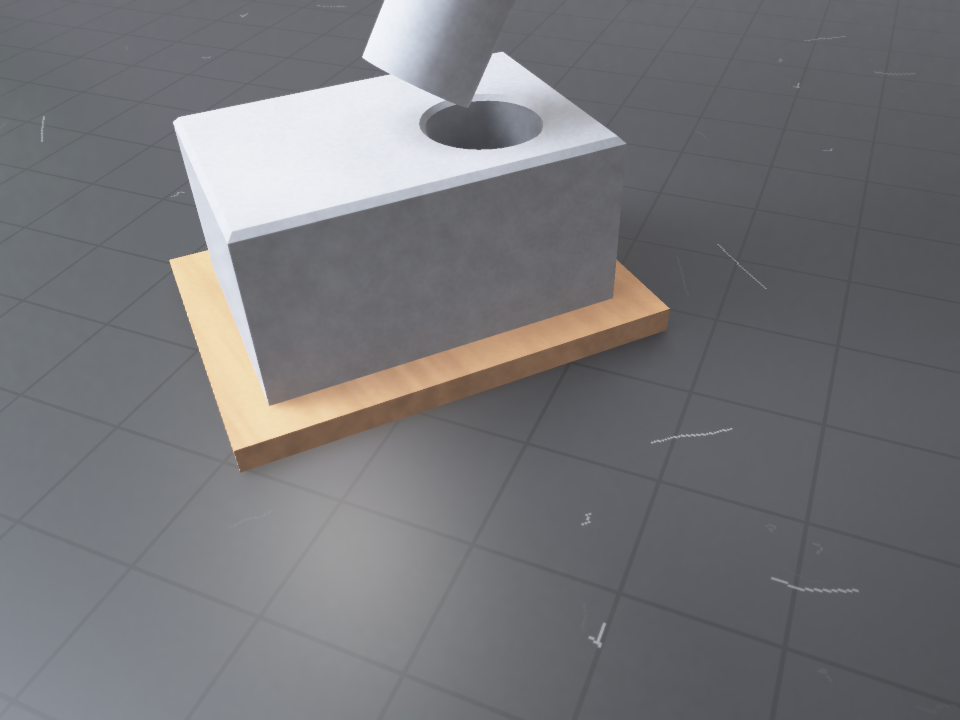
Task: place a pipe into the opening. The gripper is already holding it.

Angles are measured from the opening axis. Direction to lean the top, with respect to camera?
Toward the camera.
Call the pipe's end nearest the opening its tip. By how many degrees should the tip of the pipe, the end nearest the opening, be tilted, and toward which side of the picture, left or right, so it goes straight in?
28° to the right
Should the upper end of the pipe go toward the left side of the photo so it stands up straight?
Yes
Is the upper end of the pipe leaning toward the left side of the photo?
No
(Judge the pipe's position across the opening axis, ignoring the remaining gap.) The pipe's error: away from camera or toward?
Toward the camera.
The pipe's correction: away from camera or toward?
Away from the camera.
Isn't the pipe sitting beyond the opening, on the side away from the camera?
No
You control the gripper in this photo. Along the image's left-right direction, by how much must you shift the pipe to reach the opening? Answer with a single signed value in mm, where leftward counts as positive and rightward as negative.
-9.6 mm
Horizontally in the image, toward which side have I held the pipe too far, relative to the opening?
The left.
